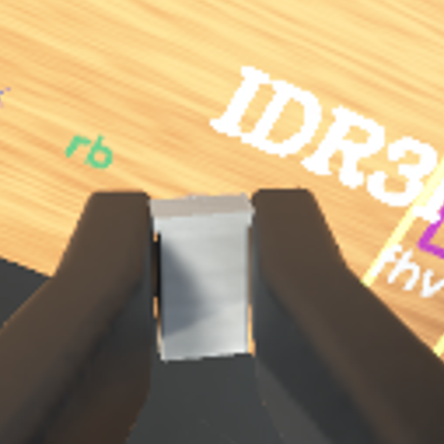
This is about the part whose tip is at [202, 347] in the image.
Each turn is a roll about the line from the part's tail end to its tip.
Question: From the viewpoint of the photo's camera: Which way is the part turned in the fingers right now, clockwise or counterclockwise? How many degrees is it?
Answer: 9 degrees counterclockwise
